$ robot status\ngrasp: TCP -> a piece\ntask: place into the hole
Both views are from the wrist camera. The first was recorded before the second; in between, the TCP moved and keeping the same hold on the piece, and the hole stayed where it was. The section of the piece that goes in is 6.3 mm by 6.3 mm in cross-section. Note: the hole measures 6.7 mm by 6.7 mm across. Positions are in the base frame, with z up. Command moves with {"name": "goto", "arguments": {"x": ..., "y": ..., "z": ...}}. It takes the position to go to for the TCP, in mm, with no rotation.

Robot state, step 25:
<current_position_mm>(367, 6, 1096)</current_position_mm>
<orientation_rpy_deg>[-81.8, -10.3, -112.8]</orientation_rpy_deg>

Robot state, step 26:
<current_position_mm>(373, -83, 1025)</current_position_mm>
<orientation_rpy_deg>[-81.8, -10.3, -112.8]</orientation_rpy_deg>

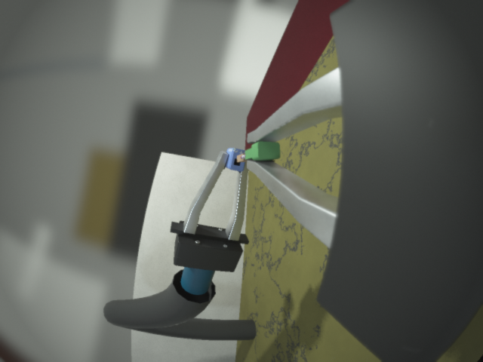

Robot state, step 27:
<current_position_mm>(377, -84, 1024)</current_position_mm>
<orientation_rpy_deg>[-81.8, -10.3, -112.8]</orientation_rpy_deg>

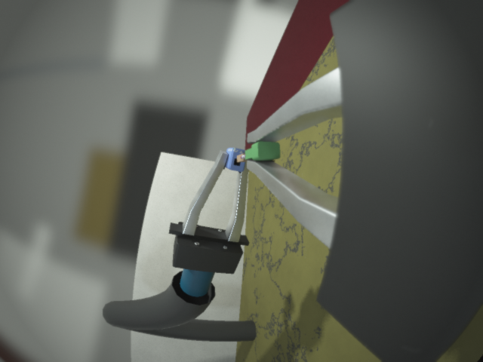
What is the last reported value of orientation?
[-81.8, -10.3, -112.8]

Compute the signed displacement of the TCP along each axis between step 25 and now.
(10, -90, -72)

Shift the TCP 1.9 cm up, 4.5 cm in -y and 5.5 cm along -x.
{"name": "goto", "arguments": {"x": 322, "y": -129, "z": 1043}}
